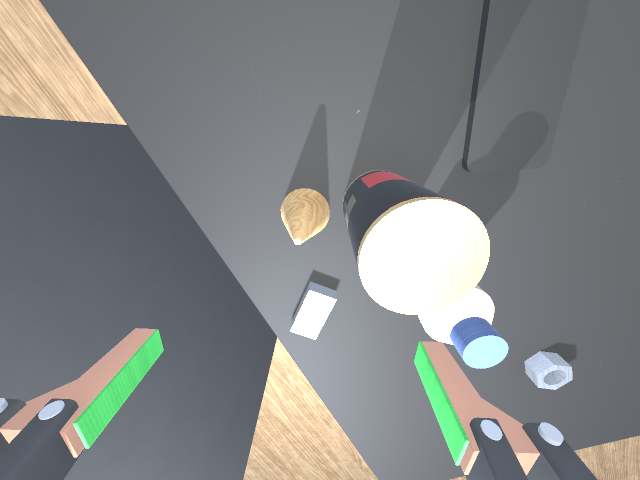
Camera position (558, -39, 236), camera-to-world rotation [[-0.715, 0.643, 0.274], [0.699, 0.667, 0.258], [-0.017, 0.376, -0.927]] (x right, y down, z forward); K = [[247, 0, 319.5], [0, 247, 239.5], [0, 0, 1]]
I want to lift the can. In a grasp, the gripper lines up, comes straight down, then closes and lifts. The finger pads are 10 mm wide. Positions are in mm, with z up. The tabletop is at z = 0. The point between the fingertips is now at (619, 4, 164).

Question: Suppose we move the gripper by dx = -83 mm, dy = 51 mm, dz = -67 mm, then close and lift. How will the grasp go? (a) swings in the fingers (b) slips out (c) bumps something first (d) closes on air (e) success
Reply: c

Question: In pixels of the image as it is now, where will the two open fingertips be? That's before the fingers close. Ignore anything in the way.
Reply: (378, 229) and (543, 237)

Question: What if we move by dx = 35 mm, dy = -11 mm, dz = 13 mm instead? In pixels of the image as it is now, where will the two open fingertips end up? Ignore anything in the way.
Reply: (63, 401) and (332, 413)

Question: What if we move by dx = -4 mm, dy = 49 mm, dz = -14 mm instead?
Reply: (271, 369) and (473, 378)

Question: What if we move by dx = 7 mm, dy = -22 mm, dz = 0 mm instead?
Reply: (99, 317) and (363, 329)

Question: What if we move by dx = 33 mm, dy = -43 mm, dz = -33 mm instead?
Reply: (92, 276) and (288, 285)

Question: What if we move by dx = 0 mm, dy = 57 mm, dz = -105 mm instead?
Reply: (296, 283) and (413, 289)

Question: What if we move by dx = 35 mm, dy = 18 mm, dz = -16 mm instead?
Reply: (174, 373) and (369, 382)

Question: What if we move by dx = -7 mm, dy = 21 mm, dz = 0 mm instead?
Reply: (216, 359) and (462, 370)
